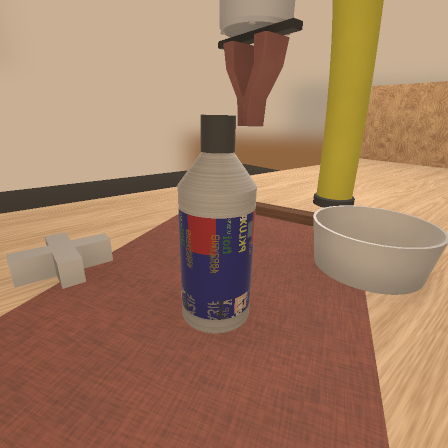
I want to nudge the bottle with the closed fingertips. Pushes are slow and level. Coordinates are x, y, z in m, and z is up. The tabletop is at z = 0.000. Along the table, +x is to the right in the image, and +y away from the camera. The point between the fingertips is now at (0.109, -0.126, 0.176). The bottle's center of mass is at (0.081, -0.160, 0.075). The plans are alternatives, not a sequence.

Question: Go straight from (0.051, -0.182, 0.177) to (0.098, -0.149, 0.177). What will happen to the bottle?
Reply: It starts to tip over.

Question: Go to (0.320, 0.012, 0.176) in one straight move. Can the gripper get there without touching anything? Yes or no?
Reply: Yes

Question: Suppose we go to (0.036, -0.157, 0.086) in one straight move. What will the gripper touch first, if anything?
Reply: The bottle

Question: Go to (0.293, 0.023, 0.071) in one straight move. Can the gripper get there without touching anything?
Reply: Yes
